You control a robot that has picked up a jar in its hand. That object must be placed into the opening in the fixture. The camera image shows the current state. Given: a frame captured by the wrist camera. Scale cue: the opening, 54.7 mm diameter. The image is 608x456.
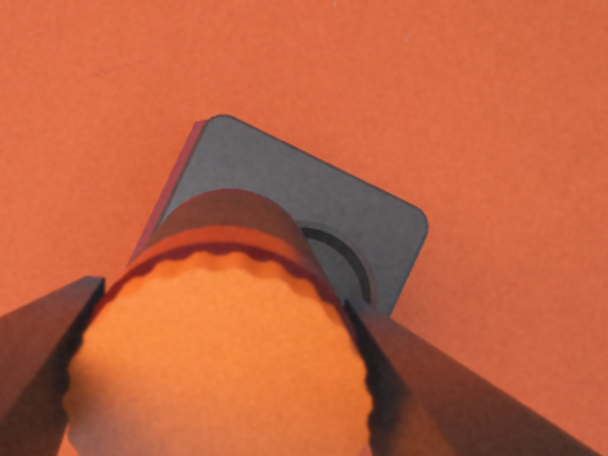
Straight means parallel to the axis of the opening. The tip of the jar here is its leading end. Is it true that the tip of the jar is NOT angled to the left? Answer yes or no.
yes

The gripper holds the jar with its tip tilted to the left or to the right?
The tip is tilted to the right.

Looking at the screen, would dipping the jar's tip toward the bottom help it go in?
Yes

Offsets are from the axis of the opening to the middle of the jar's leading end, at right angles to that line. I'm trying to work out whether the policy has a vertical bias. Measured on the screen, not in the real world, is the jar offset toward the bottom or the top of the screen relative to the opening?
Bottom

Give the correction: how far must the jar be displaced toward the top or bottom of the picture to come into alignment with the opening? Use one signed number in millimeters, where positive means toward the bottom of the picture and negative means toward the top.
-1.0 mm

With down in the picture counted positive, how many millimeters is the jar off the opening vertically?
1.0 mm

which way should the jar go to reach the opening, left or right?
right

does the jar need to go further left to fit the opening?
no

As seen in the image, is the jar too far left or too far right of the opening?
Too far left
